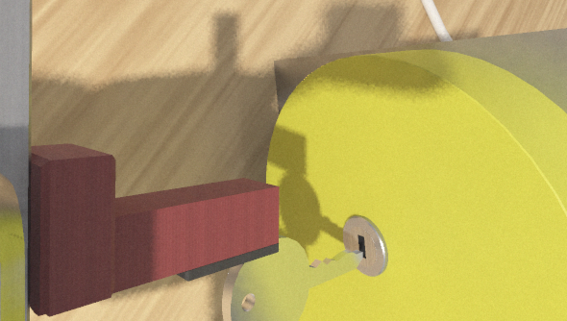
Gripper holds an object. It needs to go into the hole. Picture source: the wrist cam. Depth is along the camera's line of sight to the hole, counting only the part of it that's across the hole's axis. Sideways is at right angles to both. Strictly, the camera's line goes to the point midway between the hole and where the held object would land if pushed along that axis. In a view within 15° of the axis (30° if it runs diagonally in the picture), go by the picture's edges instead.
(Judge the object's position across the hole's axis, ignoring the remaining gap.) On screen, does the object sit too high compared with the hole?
No
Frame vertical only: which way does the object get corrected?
Toward the top
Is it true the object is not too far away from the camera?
Yes
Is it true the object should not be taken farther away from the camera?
No
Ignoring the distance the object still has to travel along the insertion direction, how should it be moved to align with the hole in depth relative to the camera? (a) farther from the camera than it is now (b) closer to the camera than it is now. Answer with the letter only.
a
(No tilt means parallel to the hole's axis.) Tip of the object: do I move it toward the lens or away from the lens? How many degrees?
Toward the lens, 12.4°
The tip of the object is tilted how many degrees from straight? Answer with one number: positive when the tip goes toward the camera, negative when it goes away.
-12.4°
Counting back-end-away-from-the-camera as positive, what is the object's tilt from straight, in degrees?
-12.4 degrees
